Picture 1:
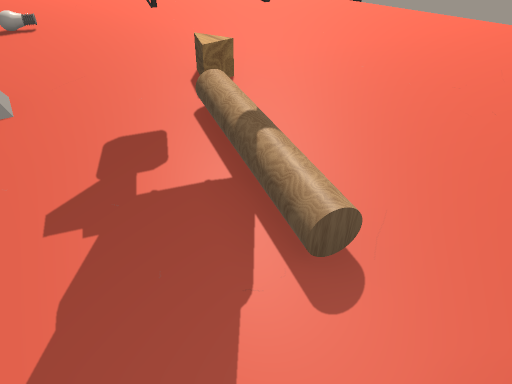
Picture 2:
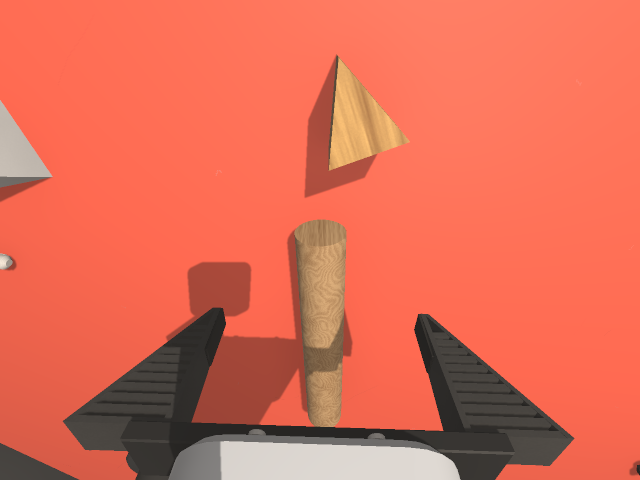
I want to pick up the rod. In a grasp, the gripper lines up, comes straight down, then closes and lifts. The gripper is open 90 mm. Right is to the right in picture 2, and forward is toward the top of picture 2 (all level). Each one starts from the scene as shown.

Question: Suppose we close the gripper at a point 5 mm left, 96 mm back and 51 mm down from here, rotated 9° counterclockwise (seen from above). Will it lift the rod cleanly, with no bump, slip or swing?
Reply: No

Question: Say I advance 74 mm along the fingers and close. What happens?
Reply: It's held firmly, and lifts cleanly.

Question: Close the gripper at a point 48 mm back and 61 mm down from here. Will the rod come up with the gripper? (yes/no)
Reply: no
